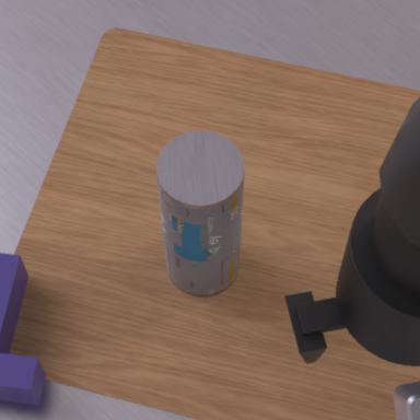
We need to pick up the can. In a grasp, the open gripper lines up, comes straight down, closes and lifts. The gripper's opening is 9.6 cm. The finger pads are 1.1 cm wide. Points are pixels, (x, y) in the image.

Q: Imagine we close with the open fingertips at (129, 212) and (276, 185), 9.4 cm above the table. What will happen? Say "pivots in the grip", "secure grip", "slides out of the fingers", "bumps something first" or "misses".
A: secure grip
